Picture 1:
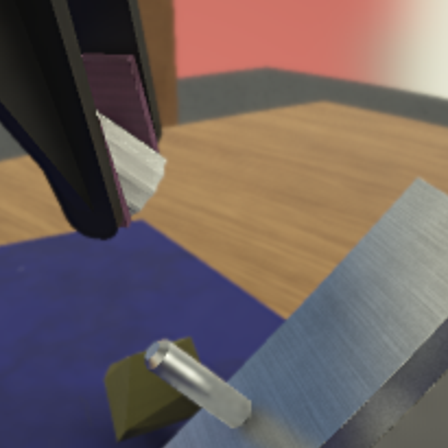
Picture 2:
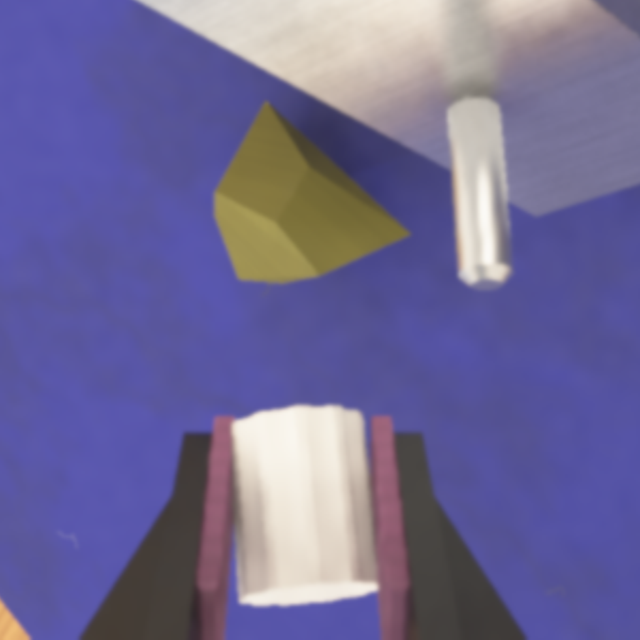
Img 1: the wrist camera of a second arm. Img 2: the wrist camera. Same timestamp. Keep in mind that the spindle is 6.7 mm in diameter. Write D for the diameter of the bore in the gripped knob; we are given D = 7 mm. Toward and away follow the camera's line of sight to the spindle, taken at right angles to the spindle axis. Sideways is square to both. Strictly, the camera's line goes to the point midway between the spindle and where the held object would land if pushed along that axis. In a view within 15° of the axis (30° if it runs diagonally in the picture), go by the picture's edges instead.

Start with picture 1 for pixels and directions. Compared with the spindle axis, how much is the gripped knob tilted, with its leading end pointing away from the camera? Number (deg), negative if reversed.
3
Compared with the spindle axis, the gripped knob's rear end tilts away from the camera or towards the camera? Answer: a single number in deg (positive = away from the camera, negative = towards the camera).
-3
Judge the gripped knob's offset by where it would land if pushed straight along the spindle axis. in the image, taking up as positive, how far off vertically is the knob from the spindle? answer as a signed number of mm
+22.8 mm
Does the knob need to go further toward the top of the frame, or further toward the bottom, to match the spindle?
Further toward the bottom
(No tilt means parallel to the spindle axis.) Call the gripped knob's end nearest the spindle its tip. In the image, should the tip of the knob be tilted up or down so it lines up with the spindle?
down
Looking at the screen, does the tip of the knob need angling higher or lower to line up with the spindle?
Lower
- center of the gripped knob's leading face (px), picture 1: x=140, y=188
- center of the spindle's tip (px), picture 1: x=152, y=350
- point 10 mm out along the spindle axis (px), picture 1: x=111, y=321
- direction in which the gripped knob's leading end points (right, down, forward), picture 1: [0.79, 0.46, 0.41]
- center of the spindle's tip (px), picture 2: x=486, y=284
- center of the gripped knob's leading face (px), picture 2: x=296, y=424
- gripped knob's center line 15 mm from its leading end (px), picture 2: x=309, y=571
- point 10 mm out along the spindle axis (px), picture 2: x=493, y=365
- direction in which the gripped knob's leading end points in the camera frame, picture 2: [-0.09, -0.88, 0.47]
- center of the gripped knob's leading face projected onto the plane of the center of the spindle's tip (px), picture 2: x=296, y=261
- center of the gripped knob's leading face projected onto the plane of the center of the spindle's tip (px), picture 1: x=212, y=246
